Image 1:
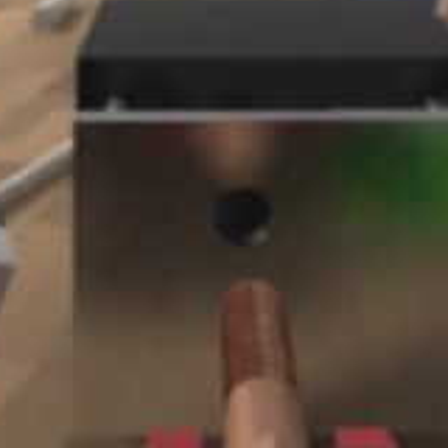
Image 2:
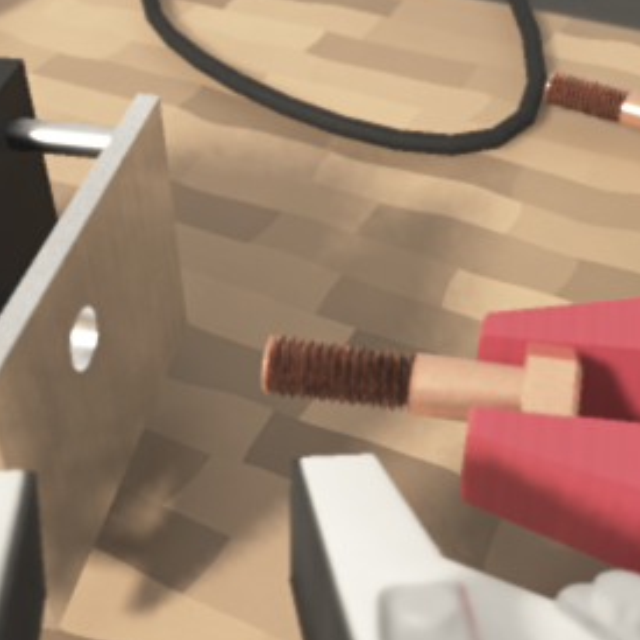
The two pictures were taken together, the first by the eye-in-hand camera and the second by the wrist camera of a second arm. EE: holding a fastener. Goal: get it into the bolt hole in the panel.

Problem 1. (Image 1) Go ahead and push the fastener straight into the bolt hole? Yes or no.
Yes. It's lined up and straight, so guide it straight in.
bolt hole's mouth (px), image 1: (243, 217)
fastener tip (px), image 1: (253, 312)
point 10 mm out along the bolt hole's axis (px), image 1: (247, 251)
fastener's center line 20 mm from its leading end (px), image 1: (264, 424)
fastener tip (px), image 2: (268, 363)
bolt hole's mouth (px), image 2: (84, 338)
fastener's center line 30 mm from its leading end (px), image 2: (506, 396)
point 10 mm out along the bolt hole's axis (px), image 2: (156, 348)
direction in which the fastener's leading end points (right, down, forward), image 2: [-0.97, -0.13, 0.19]
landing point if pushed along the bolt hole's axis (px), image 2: (84, 338)
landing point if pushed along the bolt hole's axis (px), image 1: (243, 216)
